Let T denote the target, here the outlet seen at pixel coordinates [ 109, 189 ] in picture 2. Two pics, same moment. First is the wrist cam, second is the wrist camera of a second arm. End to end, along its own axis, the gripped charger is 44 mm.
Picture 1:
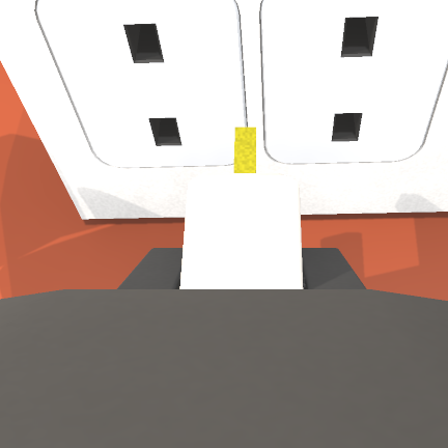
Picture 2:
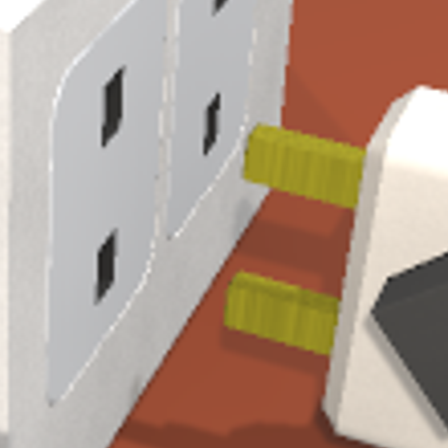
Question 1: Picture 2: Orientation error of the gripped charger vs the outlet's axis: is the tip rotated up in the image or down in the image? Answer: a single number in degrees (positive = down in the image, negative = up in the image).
-1

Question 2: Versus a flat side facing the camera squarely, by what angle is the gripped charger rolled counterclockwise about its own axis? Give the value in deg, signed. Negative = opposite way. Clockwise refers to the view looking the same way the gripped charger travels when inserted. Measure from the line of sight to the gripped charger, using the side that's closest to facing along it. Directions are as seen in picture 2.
31

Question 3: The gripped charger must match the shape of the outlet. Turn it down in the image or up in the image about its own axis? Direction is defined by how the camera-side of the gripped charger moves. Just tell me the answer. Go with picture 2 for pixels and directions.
down

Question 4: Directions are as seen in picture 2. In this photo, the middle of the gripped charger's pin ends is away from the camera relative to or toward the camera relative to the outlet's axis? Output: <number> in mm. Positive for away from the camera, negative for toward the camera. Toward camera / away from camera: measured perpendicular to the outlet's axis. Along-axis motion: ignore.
22
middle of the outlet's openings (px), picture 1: [155, 91]
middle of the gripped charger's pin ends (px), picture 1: [247, 173]
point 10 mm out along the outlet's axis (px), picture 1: [151, 128]
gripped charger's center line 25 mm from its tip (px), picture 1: [245, 276]
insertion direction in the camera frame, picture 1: [0.00, -0.88, 0.47]
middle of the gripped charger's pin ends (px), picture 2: [238, 225]
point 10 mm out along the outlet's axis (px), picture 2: [189, 208]
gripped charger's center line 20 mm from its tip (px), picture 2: [390, 266]
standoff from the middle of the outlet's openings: 11 mm
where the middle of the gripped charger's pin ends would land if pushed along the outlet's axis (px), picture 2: [157, 206]
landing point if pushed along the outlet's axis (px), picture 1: [247, 135]
